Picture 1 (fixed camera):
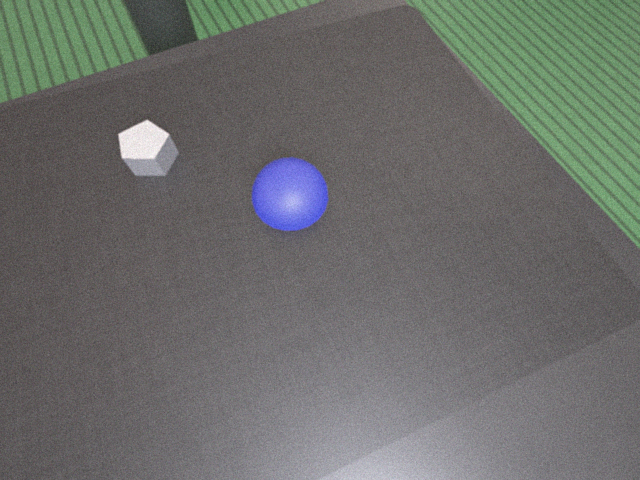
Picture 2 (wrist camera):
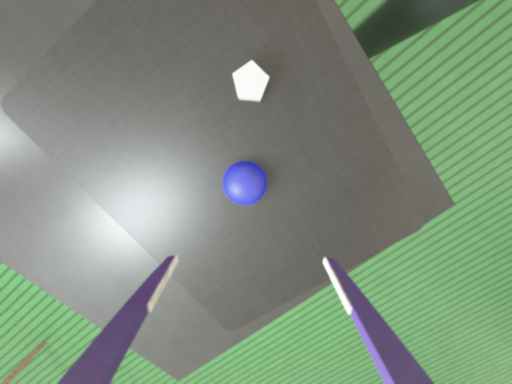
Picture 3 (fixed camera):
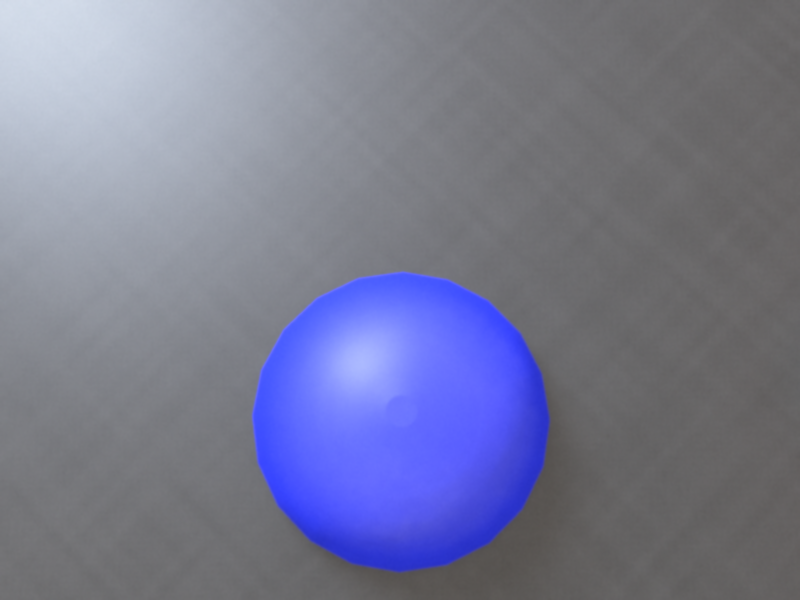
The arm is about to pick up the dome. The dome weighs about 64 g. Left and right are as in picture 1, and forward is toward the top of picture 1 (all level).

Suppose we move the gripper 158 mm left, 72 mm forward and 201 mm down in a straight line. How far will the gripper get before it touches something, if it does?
All the way
